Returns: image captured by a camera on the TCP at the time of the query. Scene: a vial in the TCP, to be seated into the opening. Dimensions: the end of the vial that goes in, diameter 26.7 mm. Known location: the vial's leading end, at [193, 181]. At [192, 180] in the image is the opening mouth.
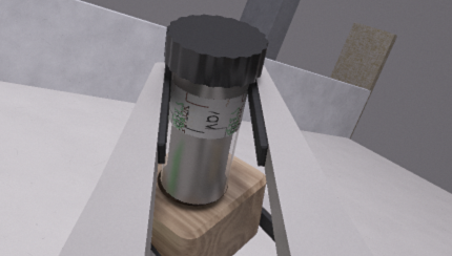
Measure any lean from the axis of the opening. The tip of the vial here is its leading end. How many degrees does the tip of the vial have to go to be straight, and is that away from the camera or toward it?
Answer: 2°, toward the camera
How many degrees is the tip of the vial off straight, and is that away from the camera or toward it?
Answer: 2°, away from the camera
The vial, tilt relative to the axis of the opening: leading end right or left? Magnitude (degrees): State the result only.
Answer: left, 4°
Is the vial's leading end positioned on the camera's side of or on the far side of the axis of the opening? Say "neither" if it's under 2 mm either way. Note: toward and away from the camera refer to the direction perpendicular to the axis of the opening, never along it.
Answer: camera's side
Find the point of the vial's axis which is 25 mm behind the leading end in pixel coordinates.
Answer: [202, 130]
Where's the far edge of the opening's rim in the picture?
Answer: [194, 158]
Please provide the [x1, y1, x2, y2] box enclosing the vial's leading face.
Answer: [163, 161, 223, 203]
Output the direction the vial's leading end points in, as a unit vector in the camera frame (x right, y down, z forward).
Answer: [-0.11, 0.86, 0.50]
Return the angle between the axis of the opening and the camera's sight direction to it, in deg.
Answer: 49°
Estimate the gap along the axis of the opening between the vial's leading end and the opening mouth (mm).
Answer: 4 mm
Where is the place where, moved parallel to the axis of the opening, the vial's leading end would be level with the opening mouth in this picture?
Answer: [193, 188]
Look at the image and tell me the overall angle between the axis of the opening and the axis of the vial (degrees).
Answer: 4°
